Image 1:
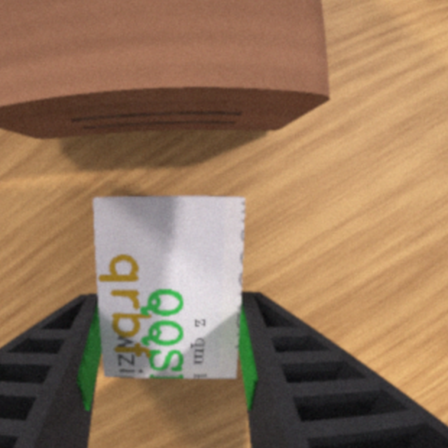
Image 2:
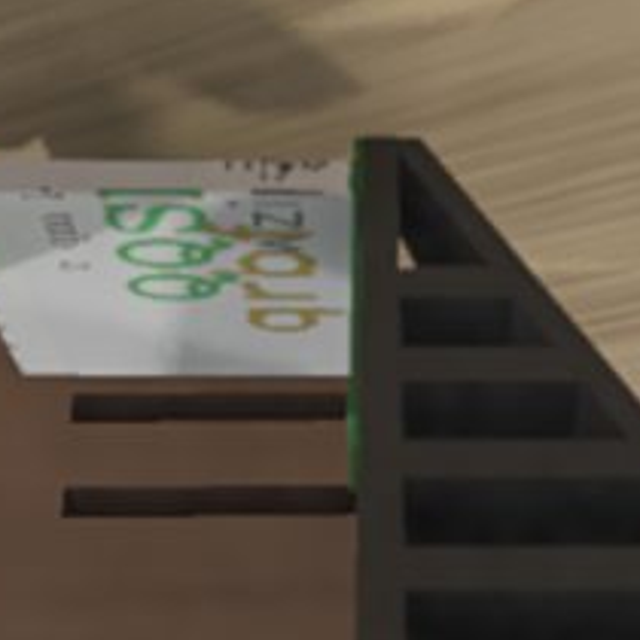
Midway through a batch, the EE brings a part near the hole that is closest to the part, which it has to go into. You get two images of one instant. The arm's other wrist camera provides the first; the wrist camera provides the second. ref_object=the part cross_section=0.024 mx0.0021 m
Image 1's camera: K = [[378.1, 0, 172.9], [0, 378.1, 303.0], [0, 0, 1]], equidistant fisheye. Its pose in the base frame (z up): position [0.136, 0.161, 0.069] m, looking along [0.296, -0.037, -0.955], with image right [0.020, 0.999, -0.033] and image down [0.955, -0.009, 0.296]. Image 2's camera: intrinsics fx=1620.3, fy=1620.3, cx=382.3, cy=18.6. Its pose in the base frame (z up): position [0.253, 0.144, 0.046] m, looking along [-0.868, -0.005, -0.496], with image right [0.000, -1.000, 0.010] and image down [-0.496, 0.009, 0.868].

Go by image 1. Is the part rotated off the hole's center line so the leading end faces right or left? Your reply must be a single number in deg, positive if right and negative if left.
1

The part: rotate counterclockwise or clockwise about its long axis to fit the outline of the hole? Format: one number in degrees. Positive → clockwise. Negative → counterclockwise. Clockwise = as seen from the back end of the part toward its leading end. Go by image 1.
-1

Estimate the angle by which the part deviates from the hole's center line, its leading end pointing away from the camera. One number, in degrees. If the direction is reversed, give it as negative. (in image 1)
-1
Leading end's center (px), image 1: [168, 195]
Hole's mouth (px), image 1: [157, 123]
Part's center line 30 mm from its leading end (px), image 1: [169, 366]
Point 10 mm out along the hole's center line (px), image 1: [159, 184]
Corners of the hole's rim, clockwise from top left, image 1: [80, 127], [236, 121], [234, 123], [84, 129]
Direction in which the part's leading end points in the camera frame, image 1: [0.00, -0.95, -0.31]
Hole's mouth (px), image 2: [222, 407]
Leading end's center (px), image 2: [188, 361]
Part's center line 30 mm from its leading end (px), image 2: [143, 189]
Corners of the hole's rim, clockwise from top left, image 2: [71, 393], [374, 390], [374, 420], [69, 423]
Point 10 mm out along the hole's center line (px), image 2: [211, 368]
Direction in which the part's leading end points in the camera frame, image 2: [-0.02, 0.51, 0.86]
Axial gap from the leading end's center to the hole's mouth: 12 mm
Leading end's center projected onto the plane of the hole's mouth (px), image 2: [204, 408]
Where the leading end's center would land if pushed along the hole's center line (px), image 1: [167, 122]
